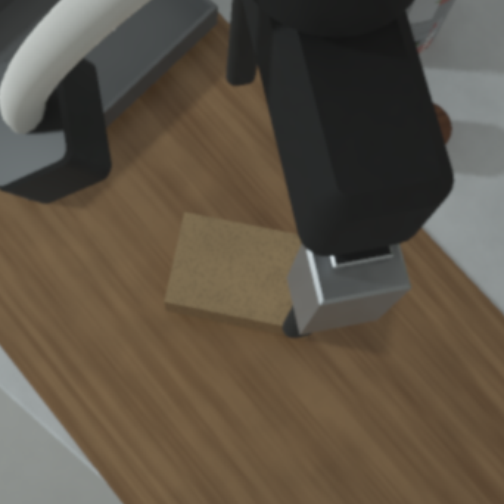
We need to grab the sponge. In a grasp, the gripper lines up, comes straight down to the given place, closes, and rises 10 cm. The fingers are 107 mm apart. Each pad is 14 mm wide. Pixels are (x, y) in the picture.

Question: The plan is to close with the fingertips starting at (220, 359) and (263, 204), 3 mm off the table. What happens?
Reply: It's held firmly, and lifts cleanly.
